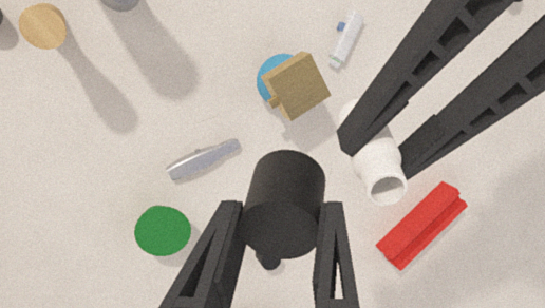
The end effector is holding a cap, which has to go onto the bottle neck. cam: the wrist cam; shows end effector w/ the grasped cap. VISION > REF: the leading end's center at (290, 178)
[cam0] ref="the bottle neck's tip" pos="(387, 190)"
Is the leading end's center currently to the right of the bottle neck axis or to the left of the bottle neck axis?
Left
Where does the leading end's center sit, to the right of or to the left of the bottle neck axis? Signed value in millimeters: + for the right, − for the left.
-23.7
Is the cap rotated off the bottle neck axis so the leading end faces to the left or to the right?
Right
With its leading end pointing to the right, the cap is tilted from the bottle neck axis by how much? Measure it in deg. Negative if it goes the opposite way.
13
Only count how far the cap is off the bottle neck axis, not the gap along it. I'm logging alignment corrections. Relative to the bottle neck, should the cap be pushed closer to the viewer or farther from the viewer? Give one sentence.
It should be pushed farther from the viewer.
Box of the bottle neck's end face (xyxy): [367, 173, 407, 206]
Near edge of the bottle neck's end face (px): (384, 174)
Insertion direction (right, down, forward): [-0.22, -0.69, 0.69]
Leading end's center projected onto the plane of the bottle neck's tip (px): (285, 153)
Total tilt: 13°
